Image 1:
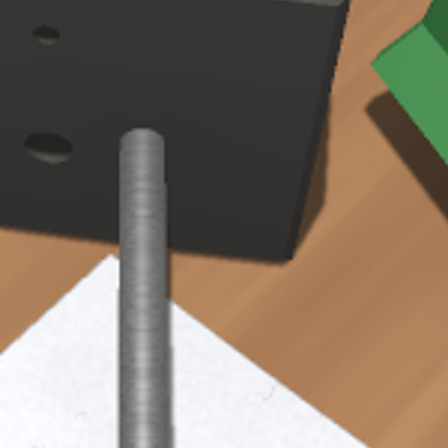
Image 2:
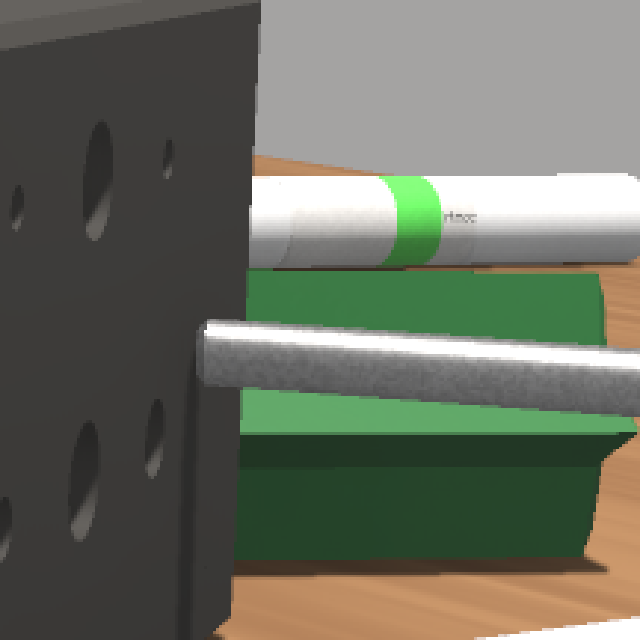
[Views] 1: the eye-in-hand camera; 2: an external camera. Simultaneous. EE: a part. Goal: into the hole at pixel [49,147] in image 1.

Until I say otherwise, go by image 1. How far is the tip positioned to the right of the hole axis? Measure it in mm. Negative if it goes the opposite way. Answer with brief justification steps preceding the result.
Tip at [142, 137], hole at [49, 147]
Gap along the axis ≈ 0.3 mm
Pushed straight in, it lands at [142, 134]
Its miss has a component of 89.9 px to the right
Scale that way ≈ 10.5 px/mm
Offset = 89.9 / 10.5 = 8.6 mm
Final answer: +8.6

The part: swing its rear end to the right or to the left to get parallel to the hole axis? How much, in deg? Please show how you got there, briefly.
Tip at [142, 137]
20 mm back along its center line: [142, 324]
If it were straight, that would be at [113, 321]
The difference has a component of 29.5 px to the right
At about 11.69 px/mm, that's 29.5 / 11.69 = 2.5 mm
Its rear end leans asin(2.5 / 20) = 7° that way, so its tip points to the left
Final answer: 7 degrees left

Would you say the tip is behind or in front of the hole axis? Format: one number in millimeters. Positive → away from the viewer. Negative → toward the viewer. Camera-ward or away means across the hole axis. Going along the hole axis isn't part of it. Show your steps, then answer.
Image 1: tip at [142, 137], hole at [49, 147]
Image 2: tip at [197, 351], hole at [155, 438]
Let g be the gap along the axis, d the offset away from image 1's camera, and s the offset to the right in image 1
s ≈ 8.6 mm
In image 1 it looks -2.8 mm out along the axis: 0.82 g + 0.57 d - 0.02 s = -2.8
In image 2 it looks -5.6 mm across the axis (down is positive): 1.0 d - 0.07 s = -5.6
Solving: g = 0.3 mm, d = -5.0 mm
Final answer: -5.0

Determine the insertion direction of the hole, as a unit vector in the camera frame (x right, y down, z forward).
[0.08, -0.69, 0.72]

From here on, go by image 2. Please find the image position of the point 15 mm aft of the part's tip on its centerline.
[441, 368]

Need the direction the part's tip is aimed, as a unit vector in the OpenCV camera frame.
[-0.97, -0.06, 0.23]

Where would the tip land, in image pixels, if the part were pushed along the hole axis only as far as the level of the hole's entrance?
[192, 350]
